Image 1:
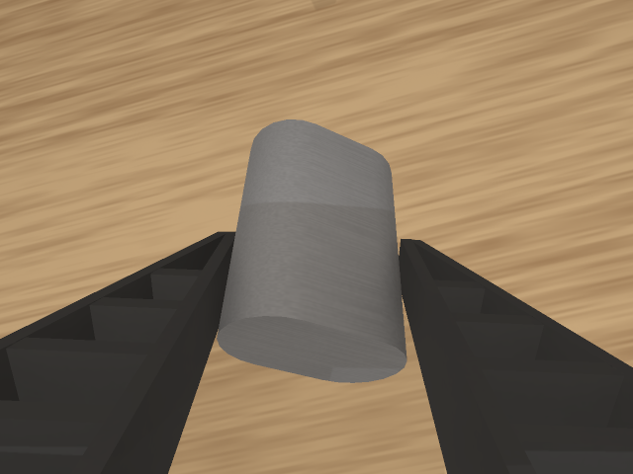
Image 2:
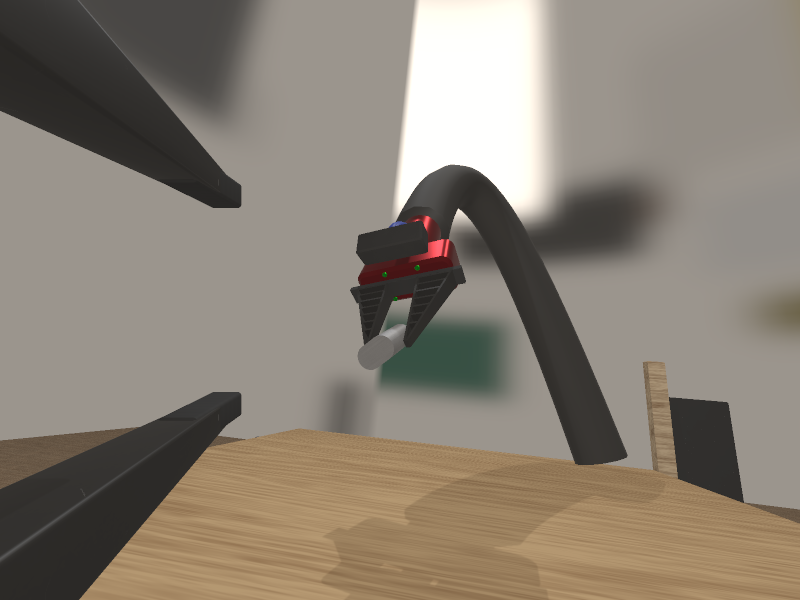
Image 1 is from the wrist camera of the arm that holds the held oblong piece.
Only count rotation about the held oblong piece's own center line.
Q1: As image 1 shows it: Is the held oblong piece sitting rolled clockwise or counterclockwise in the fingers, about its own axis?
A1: clockwise
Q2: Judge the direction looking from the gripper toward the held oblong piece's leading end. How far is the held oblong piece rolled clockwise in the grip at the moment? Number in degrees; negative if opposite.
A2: 26.5
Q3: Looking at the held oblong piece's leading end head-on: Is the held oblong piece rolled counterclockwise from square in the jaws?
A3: yes
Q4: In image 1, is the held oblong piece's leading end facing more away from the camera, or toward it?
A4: away
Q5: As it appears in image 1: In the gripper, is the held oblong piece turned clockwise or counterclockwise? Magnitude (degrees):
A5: clockwise, 26.5°
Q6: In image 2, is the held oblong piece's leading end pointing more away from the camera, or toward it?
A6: toward
